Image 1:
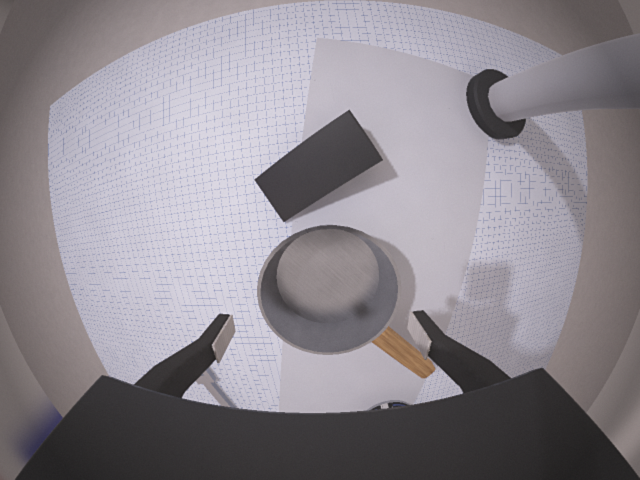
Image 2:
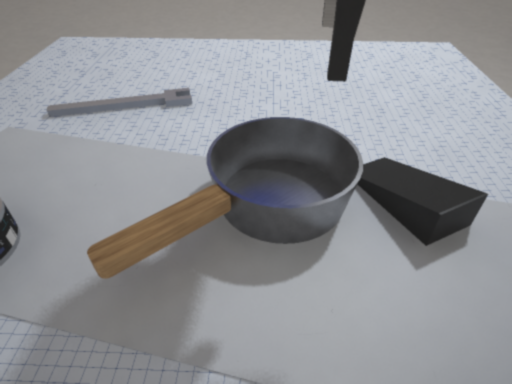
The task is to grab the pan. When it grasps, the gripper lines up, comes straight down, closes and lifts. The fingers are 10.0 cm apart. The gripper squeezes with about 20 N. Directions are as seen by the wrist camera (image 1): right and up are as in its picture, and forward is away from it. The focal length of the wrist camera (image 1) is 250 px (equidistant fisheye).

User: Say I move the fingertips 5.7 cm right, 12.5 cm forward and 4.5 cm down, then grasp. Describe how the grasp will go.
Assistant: It swings in the fingers, since they grip too far from its center of mass.

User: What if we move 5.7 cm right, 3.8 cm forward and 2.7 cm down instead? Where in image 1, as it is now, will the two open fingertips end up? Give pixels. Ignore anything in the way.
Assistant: [330, 342] and [454, 331]

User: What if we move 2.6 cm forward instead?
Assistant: [246, 311] and [395, 308]
